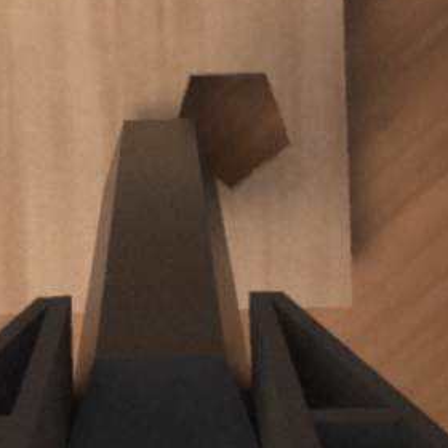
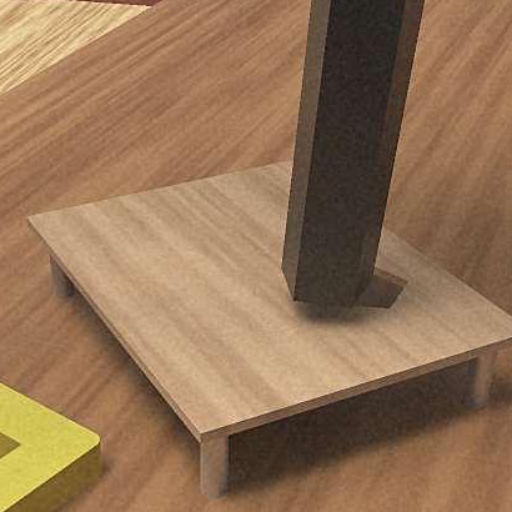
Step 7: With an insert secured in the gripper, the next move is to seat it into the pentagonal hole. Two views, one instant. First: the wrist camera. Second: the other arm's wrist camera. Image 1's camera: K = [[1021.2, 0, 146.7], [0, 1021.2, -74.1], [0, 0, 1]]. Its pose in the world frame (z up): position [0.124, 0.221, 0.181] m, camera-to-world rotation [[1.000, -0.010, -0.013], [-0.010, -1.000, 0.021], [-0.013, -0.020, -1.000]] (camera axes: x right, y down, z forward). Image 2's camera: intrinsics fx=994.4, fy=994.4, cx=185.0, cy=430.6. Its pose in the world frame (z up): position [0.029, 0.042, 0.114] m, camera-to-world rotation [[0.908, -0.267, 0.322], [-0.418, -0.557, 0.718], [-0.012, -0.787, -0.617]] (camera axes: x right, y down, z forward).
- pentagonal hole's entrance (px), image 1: (230, 126)
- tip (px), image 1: (159, 166)
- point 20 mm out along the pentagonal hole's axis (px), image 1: (239, 150)
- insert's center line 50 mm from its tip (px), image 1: (161, 304)
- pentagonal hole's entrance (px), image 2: (359, 283)
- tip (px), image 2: (325, 281)
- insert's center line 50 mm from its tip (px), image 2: (364, 21)
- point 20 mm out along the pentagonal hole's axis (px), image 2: (369, 192)
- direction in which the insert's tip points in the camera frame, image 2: [-0.03, 0.73, 0.68]
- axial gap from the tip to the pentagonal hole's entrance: 5.9 mm
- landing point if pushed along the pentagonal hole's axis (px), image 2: (323, 308)
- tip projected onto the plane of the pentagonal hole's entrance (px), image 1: (159, 158)
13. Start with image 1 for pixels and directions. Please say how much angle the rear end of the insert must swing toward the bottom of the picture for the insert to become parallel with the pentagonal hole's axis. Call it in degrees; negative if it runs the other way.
-5.4
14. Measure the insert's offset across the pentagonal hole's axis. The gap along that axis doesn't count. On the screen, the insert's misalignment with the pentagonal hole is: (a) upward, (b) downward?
(b) downward
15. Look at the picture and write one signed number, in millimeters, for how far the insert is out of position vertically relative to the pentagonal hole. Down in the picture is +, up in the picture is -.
+5.3 mm
